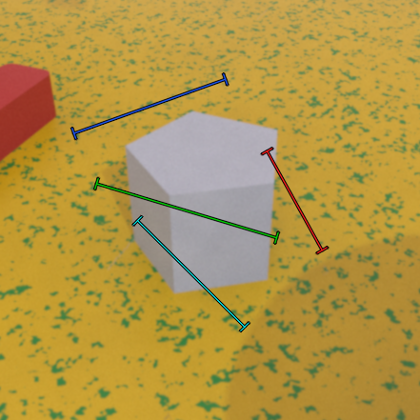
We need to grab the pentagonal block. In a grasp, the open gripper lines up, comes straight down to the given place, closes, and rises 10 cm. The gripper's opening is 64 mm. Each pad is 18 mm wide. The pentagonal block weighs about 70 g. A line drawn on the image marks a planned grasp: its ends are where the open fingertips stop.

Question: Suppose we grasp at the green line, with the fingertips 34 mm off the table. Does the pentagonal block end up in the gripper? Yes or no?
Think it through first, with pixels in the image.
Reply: Open fingertips: (96, 183) and (276, 237)
Way in: clear.
The fingers overlap it by 7 mm from their tips.
They meet a corner or a slope.
That's too steep for friction to hold.
Answer: No
